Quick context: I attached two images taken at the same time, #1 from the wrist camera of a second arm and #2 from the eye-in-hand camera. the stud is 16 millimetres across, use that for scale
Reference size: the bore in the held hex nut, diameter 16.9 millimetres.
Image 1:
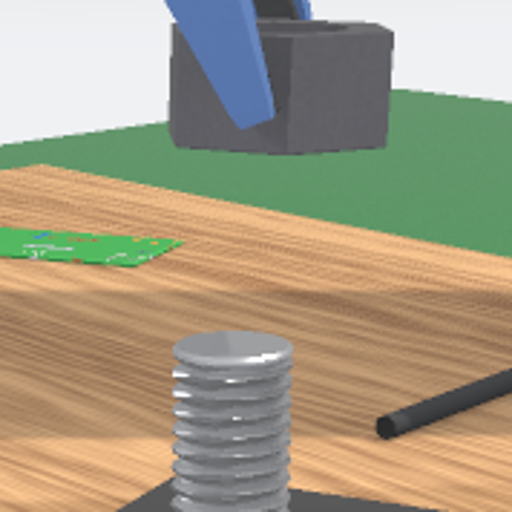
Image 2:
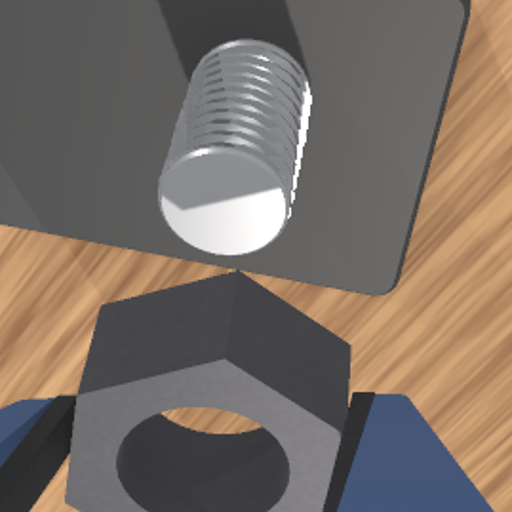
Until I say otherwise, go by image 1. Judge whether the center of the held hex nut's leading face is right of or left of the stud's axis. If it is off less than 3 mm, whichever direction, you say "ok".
right

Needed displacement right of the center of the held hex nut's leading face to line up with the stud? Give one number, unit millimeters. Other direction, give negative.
-4.7

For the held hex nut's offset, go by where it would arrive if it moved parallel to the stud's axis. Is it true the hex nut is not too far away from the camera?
No

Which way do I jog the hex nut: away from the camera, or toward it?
toward

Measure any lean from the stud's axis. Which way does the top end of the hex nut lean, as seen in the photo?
Right

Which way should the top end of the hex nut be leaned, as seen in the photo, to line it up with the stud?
Left

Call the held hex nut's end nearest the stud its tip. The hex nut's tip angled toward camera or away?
toward

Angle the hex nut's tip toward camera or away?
away
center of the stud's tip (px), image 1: (232, 344)
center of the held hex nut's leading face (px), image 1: (274, 140)
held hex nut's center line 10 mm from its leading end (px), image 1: (278, 57)
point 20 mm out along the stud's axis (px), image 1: (235, 188)
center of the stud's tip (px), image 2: (223, 205)
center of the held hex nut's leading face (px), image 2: (218, 376)
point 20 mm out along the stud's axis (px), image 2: (197, 311)
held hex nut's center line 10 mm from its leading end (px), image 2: (207, 443)
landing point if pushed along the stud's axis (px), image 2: (248, 235)
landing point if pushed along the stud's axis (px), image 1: (269, 340)
